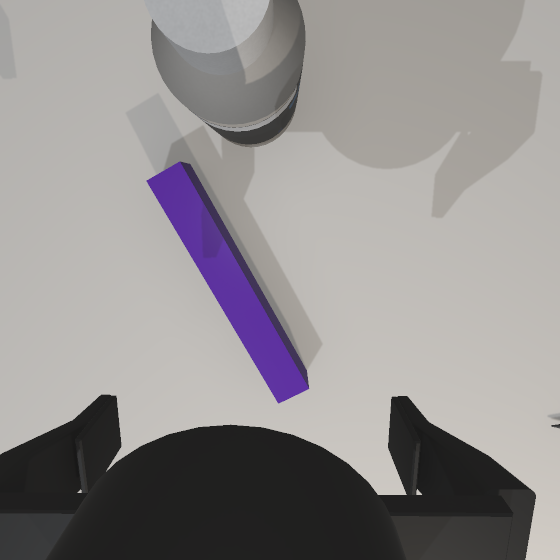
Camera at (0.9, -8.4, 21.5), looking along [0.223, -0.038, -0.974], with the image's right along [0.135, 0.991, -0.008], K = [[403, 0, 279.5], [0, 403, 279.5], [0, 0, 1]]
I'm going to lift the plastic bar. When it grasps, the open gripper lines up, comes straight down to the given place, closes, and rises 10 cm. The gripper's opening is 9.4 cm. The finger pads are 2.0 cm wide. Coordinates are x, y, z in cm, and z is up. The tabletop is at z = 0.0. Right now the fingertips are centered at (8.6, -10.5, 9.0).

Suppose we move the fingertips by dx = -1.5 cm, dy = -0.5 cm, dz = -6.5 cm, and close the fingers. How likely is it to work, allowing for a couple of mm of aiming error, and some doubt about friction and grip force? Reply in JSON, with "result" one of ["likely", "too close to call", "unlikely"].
{"result": "unlikely"}
